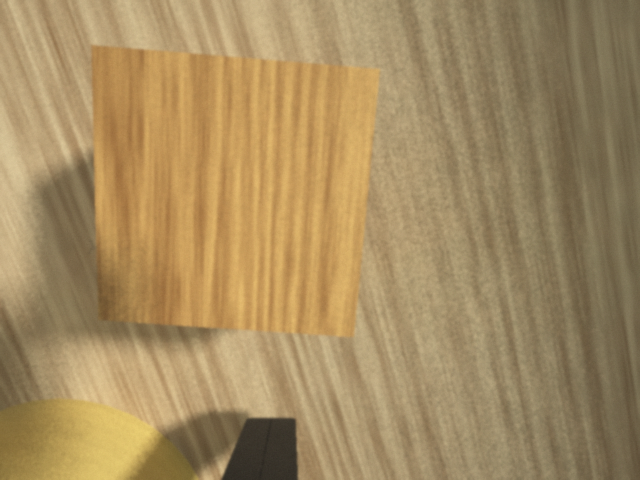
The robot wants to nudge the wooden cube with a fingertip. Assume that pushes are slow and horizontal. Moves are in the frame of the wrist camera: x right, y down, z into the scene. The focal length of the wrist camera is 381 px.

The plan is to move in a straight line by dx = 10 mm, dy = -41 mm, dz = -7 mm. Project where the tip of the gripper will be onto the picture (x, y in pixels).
(310, 257)

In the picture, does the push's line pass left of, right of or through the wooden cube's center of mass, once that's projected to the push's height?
Right of it

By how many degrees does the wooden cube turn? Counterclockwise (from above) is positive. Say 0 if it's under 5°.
11
